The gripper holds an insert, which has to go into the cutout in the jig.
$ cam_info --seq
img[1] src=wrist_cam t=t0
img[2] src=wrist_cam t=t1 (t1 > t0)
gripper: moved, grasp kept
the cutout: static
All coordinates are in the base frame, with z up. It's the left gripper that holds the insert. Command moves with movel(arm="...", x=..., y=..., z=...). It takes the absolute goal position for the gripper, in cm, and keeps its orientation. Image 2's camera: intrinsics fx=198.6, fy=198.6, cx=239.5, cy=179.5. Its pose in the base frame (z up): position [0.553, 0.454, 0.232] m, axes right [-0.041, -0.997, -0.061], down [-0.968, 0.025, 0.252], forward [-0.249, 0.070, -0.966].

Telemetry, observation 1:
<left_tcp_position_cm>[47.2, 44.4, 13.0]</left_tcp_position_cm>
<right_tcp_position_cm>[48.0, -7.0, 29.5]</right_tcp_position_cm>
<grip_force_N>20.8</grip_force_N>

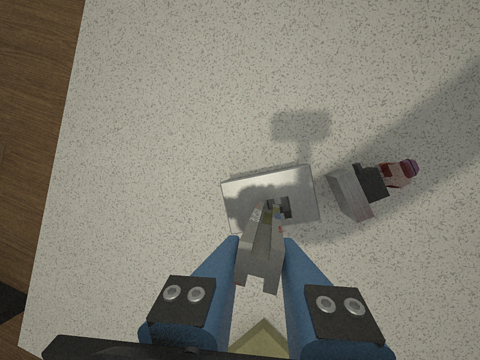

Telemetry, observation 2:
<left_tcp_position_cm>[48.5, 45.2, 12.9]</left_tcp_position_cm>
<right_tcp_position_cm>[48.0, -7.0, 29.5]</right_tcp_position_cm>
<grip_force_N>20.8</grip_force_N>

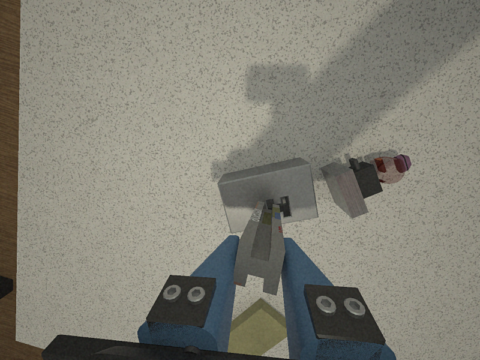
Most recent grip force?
20.8 N
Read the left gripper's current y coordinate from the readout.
45.2
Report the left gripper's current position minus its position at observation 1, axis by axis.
[1.3, 0.8, -0.1]
